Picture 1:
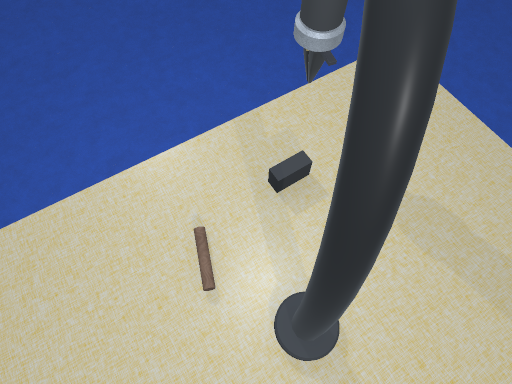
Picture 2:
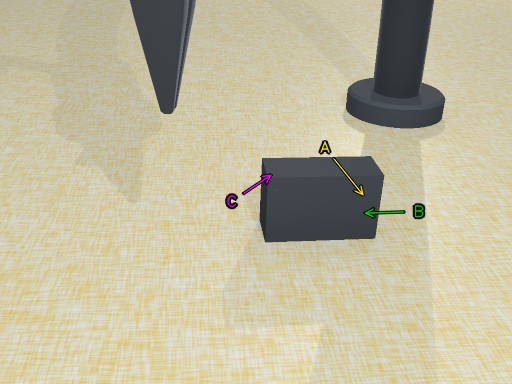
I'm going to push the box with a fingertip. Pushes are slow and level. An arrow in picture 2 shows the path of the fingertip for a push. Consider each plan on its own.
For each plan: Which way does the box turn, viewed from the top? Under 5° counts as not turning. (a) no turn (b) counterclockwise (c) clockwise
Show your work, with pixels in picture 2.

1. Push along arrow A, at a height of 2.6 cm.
Center of mass: [318, 198]
Path: [333, 158] to [362, 194]
Looking along the push, its line passes 2.5 cm left of the center of mass.
Pushing on the left turns it clockwise.
Answer: c

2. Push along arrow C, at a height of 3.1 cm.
Center of mass: [318, 198]
Path: [243, 193] to [270, 175]
Looking along the push, its line passes 3.1 cm left of the center of mass.
Pushing on the left turns it clockwise.
Answer: c
